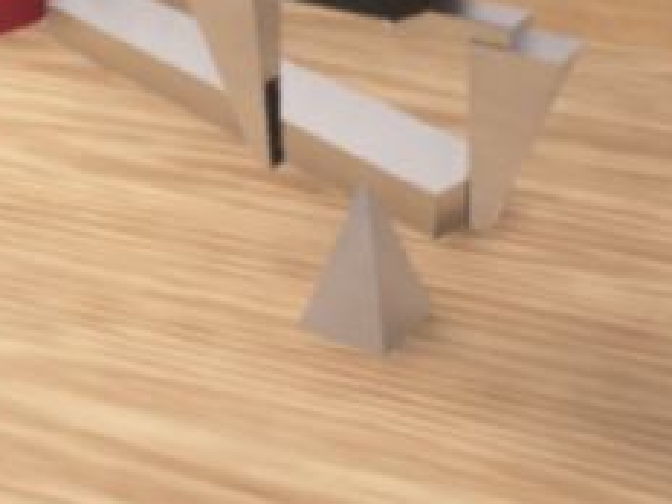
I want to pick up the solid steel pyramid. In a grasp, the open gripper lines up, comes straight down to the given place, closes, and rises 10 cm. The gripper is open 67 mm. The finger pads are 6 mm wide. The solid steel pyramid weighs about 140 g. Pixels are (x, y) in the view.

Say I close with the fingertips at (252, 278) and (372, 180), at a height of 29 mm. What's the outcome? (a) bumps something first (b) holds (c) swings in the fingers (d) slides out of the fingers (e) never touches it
e
